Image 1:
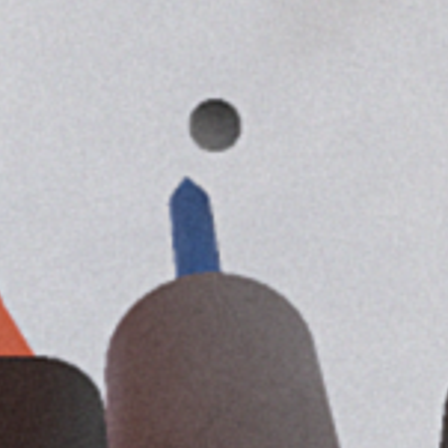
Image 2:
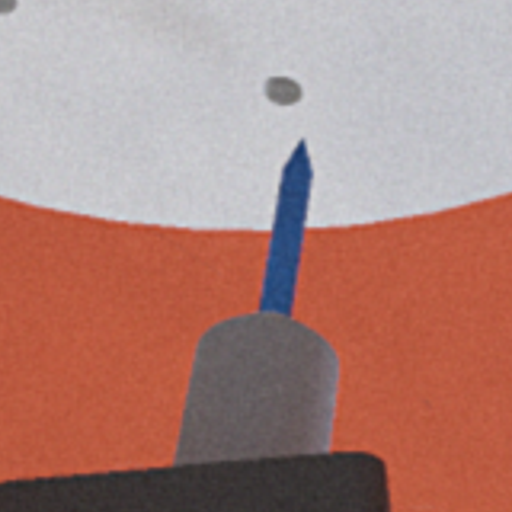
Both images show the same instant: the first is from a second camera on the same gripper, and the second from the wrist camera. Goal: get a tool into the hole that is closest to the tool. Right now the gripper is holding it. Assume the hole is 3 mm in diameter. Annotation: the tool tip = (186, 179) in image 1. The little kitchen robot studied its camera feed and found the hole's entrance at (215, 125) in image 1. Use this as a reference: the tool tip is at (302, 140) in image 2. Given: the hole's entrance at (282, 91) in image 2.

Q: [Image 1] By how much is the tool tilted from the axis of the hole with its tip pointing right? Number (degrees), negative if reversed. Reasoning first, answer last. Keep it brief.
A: Tip at (186, 179)
20 mm back along its center line: (210, 362)
If it were straight, that would be at (165, 339)
The difference has a component of 47.2 px right
At about 23.2 px/mm, that's 47.2 / 23.2 = 2.0 mm
Its back end leans asin(2.0 / 20) = 6° that way, so its tip points left
Final answer: -6
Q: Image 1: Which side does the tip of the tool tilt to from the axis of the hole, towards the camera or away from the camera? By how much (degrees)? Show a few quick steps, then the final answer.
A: If it were straight, the tool would be seen about 20° from end-on
It's seen about 23° from end-on
Its back end leans 23 - 20 = 3° away from the camera, so its tip points towards the camera
Final answer: 3 deg towards
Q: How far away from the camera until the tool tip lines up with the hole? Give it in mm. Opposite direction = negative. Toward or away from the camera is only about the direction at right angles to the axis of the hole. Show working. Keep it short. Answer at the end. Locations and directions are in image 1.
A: Image 1: tip at (186, 179), hole at (215, 125)
Image 2: tip at (302, 140), hole at (282, 91)
Let g be the gap along the axis, d the offset away from image 1's camera, and s the offset to the right in image 1
s ≈ -1.2 mm
In image 1 it looks 2.9 mm out along the axis: 0.3 g + 0.95 d + 0.02 s = 2.9
In image 2 it looks 3.1 mm out along the axis: 0.74 g - 0.09 d - 0.67 s = 3.1
Solving: g = 3.3 mm, d = 2.0 mm
Final answer: -2.0
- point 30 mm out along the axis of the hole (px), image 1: (192, 371)
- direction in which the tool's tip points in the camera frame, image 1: [-0.10, -0.61, 0.78]
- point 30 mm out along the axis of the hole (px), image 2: (203, 445)
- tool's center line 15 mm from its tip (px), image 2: (277, 295)
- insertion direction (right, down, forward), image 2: [0.19, -0.82, 0.55]
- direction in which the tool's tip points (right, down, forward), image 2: [0.15, -0.76, 0.63]
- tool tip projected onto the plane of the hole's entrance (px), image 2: (309, 106)
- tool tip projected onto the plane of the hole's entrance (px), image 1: (188, 158)
